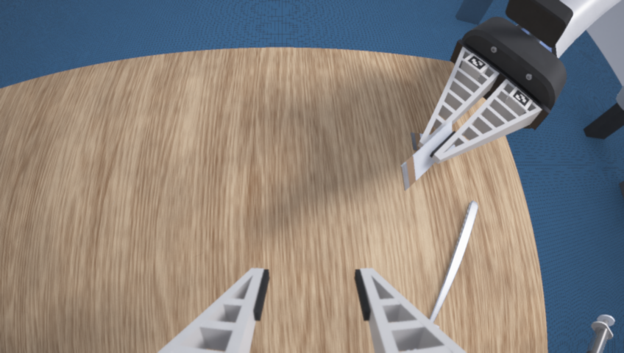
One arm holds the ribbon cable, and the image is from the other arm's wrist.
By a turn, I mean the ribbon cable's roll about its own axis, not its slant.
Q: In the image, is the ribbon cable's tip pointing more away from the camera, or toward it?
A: toward
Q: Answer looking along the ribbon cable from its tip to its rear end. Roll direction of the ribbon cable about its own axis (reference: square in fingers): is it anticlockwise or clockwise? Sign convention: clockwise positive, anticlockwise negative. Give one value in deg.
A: -26
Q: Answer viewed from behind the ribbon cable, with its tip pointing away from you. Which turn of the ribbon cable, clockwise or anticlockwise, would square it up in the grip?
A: anticlockwise
